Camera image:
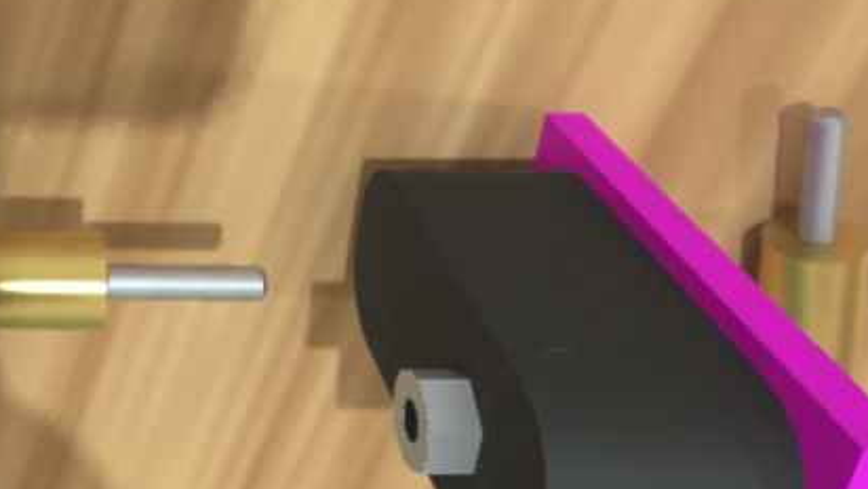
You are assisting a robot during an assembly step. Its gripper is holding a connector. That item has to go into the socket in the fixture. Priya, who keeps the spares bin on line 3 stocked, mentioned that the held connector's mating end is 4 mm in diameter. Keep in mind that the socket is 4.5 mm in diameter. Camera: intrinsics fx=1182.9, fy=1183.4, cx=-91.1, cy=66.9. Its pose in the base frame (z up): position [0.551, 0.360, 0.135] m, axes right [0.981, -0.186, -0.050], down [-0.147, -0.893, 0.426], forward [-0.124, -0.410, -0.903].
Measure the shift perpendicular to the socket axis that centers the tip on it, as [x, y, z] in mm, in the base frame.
[-1.0, -6.2, 14.8]

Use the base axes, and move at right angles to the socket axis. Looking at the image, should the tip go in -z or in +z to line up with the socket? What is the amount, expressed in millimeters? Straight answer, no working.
+z, 15 mm

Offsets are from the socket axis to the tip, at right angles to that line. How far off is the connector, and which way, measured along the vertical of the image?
14 mm toward the top

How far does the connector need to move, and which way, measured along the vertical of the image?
14 mm toward the bottom

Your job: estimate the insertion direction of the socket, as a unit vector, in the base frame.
[0.99, -0.16, 0.00]

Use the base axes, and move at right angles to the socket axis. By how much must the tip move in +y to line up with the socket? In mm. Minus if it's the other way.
-6

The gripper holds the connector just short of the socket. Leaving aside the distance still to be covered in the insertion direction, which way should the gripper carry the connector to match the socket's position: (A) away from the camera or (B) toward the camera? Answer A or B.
B

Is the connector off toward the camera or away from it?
away

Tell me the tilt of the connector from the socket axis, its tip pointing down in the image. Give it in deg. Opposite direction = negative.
0

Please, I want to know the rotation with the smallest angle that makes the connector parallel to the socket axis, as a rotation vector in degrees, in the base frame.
[0, 0, 0]

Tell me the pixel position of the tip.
(264, 283)

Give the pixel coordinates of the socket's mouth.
(410, 420)

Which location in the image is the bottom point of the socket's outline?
(412, 443)

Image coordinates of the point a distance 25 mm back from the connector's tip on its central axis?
(39, 280)

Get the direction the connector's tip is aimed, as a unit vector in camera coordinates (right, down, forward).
[1.00, 0.00, -0.06]

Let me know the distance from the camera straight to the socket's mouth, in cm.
13.6 cm

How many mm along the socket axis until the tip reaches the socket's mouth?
12 mm

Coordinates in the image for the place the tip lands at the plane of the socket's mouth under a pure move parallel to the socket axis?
(375, 284)
